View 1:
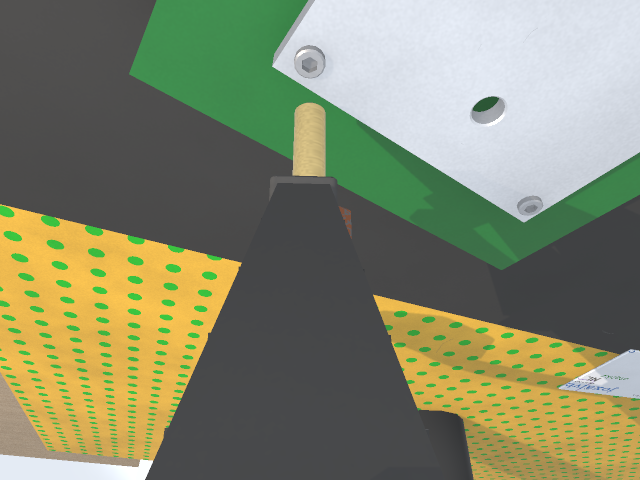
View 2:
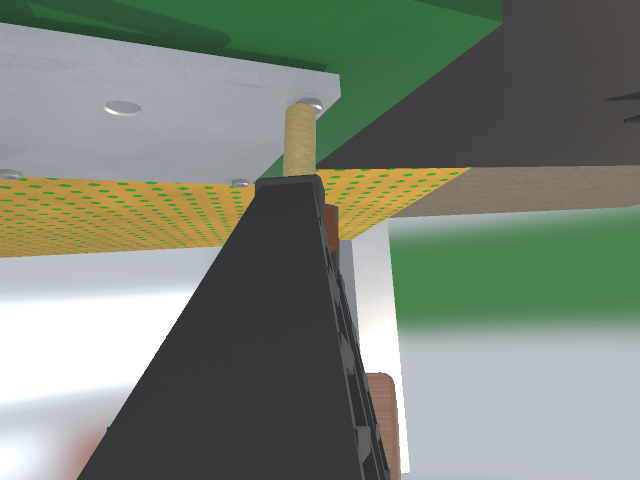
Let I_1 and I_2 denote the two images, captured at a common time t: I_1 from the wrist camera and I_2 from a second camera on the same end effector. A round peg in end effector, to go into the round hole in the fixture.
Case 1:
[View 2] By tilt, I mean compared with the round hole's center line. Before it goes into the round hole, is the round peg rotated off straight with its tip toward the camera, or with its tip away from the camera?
It's rotated with its tip away from the camera.

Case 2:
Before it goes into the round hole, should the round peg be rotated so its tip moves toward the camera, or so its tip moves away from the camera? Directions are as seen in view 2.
It should be rotated so its tip moves toward the camera.

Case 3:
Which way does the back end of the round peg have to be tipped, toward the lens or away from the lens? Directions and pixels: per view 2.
Away from the lens

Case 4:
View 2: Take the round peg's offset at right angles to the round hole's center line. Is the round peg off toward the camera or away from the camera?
toward the camera

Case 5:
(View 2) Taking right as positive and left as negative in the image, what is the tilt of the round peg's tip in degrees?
8°

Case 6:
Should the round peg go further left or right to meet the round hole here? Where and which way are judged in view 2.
left
